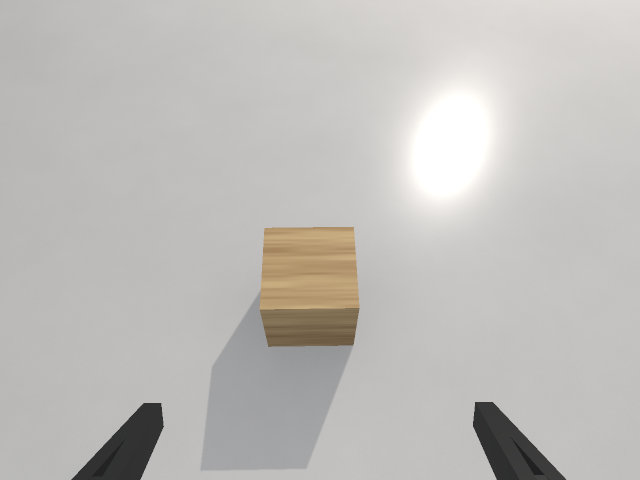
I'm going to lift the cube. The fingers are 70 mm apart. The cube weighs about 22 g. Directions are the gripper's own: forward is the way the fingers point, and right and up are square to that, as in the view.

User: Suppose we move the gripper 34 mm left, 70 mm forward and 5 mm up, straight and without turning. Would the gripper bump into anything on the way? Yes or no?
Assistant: Yes

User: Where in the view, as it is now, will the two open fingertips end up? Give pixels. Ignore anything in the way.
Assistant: (127, 282) and (320, 282)
